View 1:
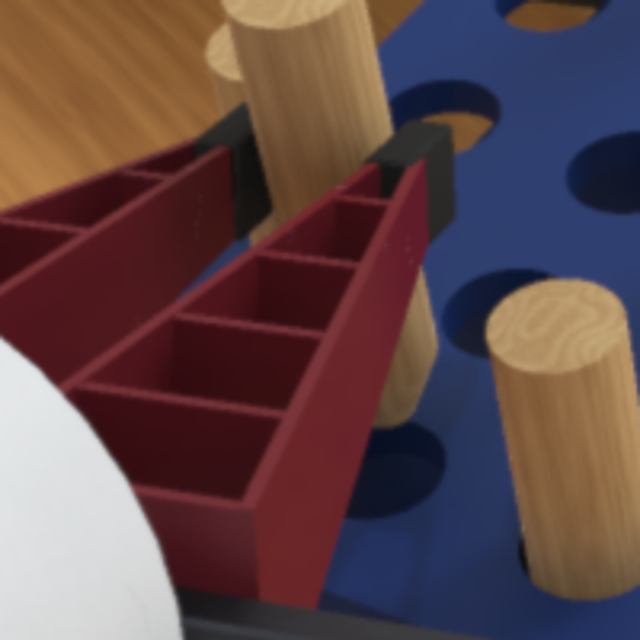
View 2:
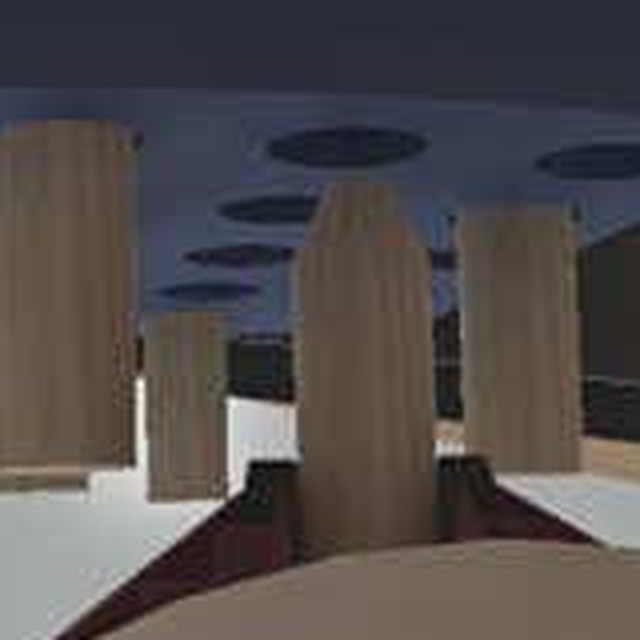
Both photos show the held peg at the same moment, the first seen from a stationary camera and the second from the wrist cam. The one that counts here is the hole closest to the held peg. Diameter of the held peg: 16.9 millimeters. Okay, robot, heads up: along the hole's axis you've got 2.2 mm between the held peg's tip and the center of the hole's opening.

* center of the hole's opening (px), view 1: (375, 468)
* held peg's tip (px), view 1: (387, 407)
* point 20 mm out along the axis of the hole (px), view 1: (351, 356)
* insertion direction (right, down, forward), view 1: [0.15, 0.78, 0.60]
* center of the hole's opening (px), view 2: (346, 148)
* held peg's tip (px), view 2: (357, 184)
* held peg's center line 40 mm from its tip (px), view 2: (368, 508)
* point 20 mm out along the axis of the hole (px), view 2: (352, 315)
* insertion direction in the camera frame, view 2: [-0.02, -1.00, -0.01]
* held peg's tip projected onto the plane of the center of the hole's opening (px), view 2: (357, 167)
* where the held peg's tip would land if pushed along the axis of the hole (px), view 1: (390, 419)

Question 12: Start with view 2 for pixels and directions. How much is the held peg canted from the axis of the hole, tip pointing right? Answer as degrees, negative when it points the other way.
0

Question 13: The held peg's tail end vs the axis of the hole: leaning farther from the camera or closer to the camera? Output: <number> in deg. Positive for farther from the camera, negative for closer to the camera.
-1

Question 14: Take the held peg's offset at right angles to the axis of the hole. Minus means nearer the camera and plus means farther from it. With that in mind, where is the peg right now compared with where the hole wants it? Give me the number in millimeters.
+9 mm

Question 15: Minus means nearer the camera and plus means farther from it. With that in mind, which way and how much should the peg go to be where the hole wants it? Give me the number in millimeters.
-9 mm
